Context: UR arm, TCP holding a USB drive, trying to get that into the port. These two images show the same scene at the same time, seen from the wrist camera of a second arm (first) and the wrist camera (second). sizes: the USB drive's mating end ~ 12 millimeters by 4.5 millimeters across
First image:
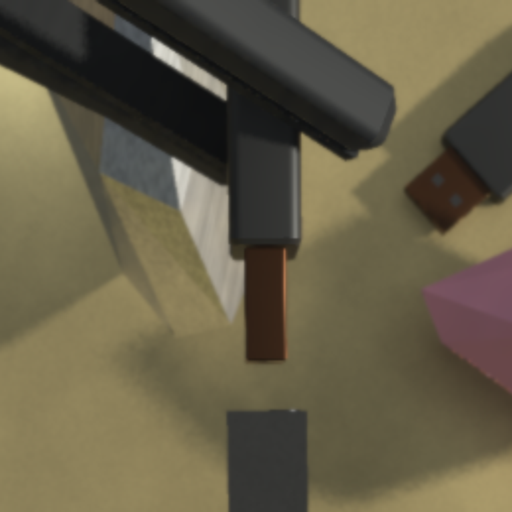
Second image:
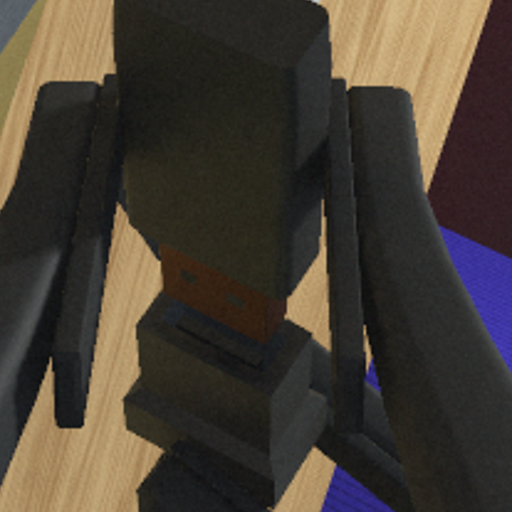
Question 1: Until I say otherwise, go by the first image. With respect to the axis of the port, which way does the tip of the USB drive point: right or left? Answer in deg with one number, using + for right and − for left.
0

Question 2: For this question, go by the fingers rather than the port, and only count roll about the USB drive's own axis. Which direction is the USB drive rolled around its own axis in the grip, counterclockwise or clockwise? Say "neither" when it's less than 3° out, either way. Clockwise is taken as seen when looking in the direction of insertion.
clockwise

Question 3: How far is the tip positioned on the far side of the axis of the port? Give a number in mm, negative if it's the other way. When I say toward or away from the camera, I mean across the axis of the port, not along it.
0

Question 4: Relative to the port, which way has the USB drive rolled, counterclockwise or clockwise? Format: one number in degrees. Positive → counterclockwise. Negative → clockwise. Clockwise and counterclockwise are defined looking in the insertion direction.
0

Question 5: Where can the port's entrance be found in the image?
x=265, y=410

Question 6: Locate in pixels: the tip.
x=265, y=362

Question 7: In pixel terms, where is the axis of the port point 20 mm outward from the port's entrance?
x=263, y=228

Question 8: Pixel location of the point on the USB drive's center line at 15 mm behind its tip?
x=264, y=225

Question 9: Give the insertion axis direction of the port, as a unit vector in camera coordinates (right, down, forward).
[0.01, 1.00, 0.09]

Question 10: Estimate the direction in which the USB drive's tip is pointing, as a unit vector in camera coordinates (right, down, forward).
[0.01, 1.00, 0.09]

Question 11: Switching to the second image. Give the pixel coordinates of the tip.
x=224, y=302

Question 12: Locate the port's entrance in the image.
x=224, y=329

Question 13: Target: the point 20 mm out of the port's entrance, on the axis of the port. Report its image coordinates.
x=222, y=221

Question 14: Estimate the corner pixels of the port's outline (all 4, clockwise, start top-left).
x=184, y=285, x=288, y=338, x=264, y=374, x=160, y=320

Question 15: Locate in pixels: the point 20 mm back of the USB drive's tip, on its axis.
x=222, y=188

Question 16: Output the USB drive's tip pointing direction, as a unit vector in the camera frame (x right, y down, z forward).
[0.02, 0.62, 0.78]

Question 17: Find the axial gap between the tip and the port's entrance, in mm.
5

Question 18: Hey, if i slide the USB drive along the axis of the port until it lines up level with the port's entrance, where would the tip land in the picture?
x=224, y=329

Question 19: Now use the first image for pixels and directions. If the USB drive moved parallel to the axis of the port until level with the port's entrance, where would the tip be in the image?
x=265, y=410
